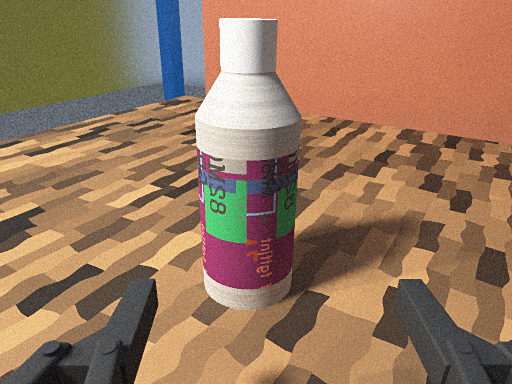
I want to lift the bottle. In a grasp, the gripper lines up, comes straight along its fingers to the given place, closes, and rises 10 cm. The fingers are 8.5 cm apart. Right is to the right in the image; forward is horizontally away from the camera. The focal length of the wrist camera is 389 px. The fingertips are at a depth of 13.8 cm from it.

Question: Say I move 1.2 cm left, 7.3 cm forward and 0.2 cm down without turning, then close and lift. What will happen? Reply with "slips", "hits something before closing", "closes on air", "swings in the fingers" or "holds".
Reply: slips
